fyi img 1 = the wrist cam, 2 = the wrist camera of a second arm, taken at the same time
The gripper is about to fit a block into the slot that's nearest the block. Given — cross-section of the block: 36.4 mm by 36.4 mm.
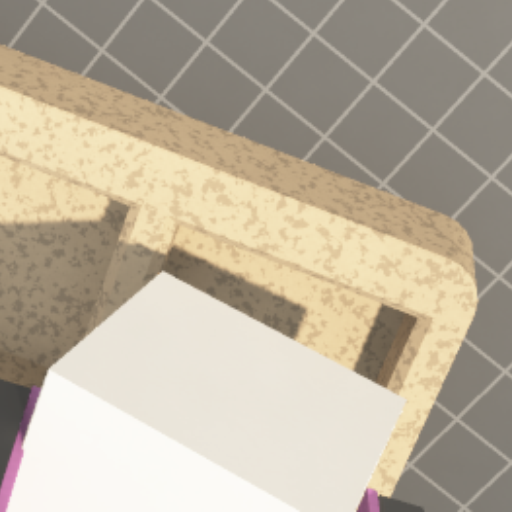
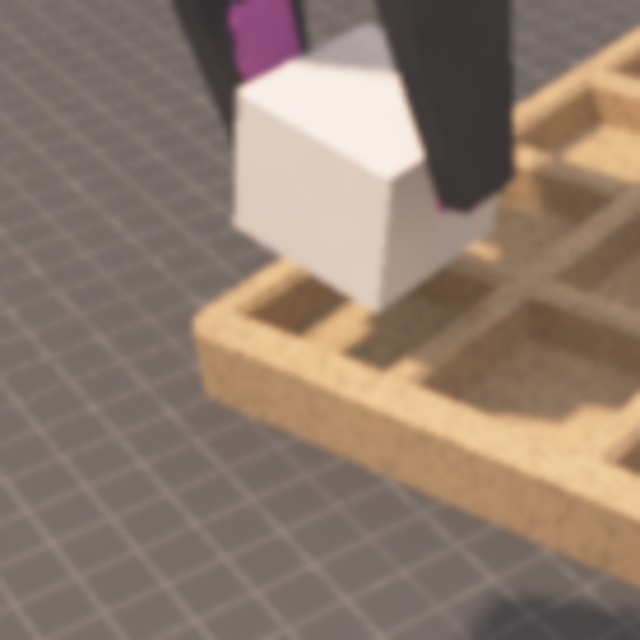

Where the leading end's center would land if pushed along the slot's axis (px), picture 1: (251, 382)
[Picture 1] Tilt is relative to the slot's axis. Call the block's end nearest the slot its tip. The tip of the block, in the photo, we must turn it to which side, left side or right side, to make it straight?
left
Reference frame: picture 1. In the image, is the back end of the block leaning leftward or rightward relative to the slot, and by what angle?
Leftward, 13°
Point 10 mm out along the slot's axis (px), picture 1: (243, 419)
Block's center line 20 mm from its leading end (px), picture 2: (373, 147)
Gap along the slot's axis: 15.5 mm
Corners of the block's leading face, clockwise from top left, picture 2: (235, 226), (356, 153), (492, 231), (376, 313)
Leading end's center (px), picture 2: (366, 229)
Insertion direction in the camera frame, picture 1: [0.13, -0.26, 0.96]
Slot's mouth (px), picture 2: (372, 294)
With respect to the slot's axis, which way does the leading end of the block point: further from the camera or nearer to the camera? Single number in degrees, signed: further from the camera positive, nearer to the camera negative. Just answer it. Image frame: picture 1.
2
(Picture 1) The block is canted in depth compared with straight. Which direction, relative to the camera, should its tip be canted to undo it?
Toward the camera
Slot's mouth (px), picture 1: (252, 382)
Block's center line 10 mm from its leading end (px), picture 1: (209, 480)
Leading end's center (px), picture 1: (236, 442)
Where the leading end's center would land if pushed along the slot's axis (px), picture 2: (373, 294)
